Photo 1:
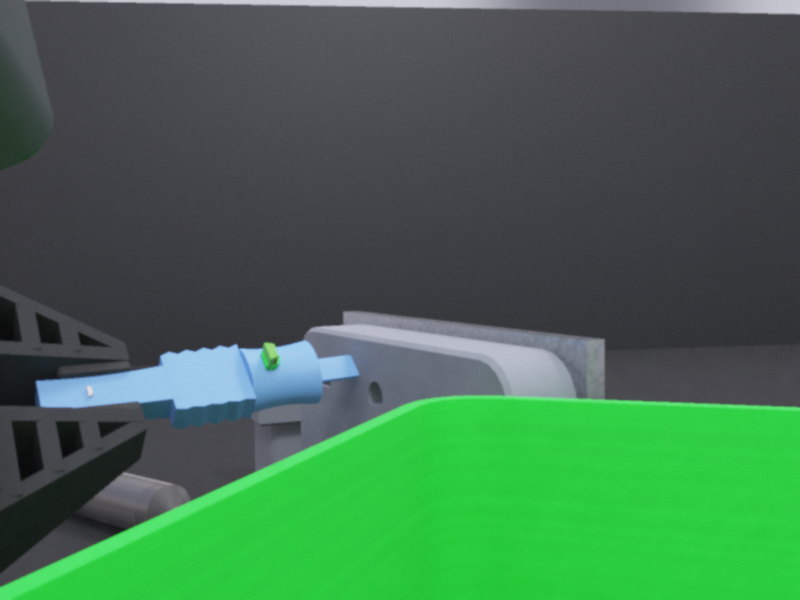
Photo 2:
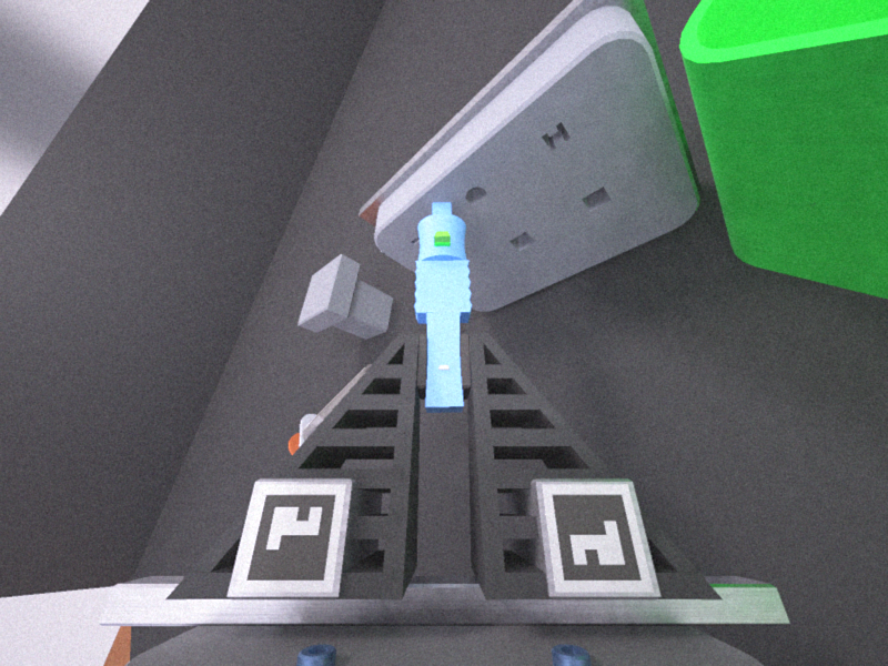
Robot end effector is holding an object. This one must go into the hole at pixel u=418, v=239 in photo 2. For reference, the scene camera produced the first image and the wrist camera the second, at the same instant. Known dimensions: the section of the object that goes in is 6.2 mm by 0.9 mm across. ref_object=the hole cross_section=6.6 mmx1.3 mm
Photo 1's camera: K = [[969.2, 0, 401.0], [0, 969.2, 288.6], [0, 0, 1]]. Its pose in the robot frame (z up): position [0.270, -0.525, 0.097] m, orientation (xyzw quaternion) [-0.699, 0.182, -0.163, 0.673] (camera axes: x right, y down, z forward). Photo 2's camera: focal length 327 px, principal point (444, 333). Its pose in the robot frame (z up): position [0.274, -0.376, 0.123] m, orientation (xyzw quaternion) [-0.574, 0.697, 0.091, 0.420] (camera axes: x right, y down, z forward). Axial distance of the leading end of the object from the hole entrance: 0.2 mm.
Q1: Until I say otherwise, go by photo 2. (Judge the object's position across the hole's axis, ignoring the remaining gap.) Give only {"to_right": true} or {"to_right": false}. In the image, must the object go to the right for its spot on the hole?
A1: {"to_right": false}

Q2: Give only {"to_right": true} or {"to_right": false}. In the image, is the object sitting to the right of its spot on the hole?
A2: {"to_right": true}

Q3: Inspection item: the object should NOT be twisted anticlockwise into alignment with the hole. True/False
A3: False

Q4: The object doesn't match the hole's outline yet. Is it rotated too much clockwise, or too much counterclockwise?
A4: It's rotated too much clockwise.

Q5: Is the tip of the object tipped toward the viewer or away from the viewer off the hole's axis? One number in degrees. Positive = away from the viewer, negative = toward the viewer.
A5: -2.7

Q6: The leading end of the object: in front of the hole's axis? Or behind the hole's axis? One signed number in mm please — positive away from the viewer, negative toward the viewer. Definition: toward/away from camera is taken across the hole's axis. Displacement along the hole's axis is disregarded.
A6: -17

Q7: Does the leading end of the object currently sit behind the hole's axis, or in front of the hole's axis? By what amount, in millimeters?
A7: in front, 17 mm

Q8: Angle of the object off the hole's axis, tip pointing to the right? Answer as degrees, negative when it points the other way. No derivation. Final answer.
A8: -1.6

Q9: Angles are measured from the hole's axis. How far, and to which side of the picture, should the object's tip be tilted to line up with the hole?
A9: 1.6° to the right
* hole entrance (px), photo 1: (324, 382)
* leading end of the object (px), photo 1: (354, 366)
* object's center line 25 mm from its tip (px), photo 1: (251, 380)
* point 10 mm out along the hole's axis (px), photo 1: (286, 385)
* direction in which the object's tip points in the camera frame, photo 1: [0.89, -0.09, 0.45]
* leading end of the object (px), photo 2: (441, 203)
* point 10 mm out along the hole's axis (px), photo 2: (417, 259)
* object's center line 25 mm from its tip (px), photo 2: (442, 263)
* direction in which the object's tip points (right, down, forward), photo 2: [-0.01, -0.90, 0.44]
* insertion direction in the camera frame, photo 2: [0.01, -0.88, 0.48]
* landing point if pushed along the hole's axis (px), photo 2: (441, 203)
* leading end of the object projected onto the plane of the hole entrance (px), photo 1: (355, 366)

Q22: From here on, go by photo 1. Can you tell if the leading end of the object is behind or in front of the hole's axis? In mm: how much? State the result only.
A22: in front, 19 mm

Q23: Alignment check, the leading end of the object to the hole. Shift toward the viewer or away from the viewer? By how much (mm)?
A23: away, 19 mm
